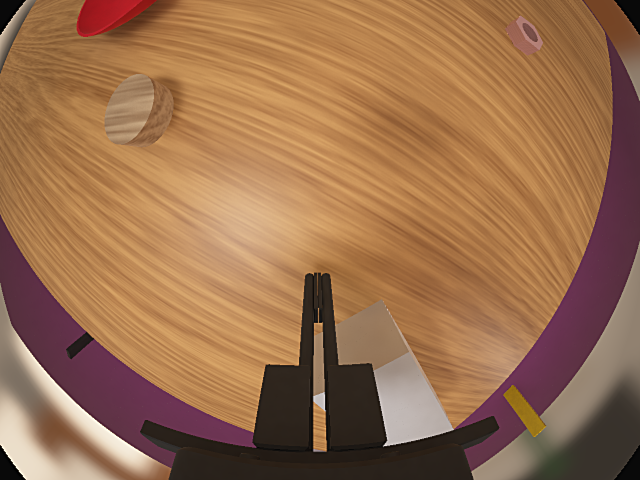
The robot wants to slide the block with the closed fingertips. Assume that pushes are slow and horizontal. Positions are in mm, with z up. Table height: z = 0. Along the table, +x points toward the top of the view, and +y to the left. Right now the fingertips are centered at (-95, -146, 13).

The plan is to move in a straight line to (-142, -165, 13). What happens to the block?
It slides along with almost no turn.
